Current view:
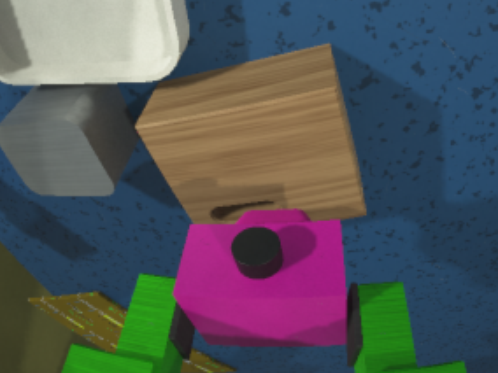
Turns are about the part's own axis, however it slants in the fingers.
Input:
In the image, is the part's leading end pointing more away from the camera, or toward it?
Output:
away
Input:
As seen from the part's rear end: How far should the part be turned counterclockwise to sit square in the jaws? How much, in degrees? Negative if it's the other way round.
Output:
-5.7
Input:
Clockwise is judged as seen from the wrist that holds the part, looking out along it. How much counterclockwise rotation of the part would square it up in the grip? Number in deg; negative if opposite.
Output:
-5.7
